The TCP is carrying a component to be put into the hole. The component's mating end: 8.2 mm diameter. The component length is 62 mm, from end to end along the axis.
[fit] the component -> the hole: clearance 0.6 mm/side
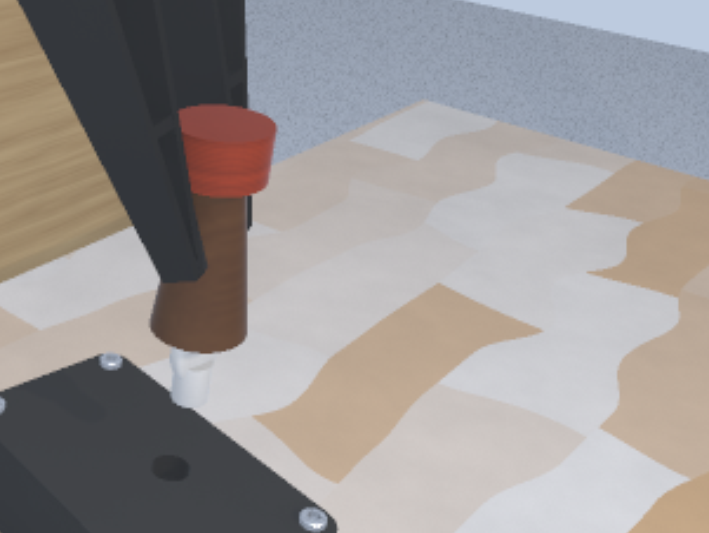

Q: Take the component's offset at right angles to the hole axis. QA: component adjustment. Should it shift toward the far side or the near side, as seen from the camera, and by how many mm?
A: Far side, 1.7 mm
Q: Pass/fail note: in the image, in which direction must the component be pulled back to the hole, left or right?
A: Left
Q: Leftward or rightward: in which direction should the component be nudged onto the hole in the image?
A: Leftward
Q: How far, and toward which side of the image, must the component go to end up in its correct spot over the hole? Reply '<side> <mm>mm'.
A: left 2.3mm
